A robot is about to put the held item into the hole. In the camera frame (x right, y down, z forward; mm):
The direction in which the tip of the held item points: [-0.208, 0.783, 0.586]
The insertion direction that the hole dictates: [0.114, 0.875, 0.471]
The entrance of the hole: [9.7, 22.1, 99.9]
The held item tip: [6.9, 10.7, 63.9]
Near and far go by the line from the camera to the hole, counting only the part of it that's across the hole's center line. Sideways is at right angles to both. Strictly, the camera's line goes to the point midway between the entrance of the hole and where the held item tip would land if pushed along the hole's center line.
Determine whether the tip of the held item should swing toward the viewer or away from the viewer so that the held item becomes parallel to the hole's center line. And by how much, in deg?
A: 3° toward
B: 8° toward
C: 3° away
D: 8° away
B
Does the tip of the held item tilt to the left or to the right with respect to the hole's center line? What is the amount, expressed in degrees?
Left, 19°
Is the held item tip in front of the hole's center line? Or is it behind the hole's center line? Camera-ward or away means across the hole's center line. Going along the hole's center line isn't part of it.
In front
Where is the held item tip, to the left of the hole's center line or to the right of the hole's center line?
Right
